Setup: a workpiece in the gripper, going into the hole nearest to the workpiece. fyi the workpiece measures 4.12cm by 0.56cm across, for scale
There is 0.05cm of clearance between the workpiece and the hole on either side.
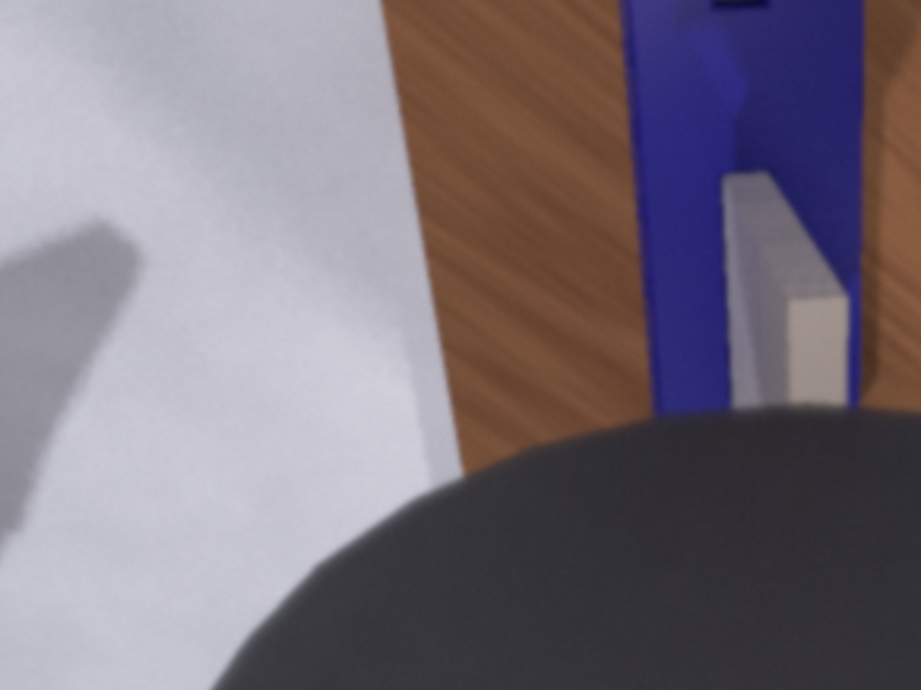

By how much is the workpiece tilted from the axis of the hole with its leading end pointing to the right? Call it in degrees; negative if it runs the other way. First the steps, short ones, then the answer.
Leading end at (750, 326)
20 mm back along its center line: (775, 387)
If it were straight, that would be at (775, 387)
The difference has a component of 0.3 px to the right
At about 8.32 px/mm, that's 0.3 / 8.32 = 0.0 mm
Its rear end leans asin(0.0 / 20) = 0° that way
=> 0
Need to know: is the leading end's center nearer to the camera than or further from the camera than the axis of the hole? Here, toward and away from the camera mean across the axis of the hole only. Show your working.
Leading end at (750, 326), hole at (751, 323)
Gap along the axis ≈ 6.8 mm
Pushed straight in, it lands at (742, 308)
Its miss has a component of 17.8 px nearer to the camera
Scale that way ≈ 6.65 px/mm
Offset = 17.8 / 6.65 = 2.7 mm
=> nearer
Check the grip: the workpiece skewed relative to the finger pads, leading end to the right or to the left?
left
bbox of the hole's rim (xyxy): [721, 172, 778, 458]
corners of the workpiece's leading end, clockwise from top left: (722, 174), (766, 172), (774, 459), (735, 463)
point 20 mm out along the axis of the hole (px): (776, 381)
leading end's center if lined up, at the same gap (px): (759, 342)
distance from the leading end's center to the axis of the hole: 2.7 mm
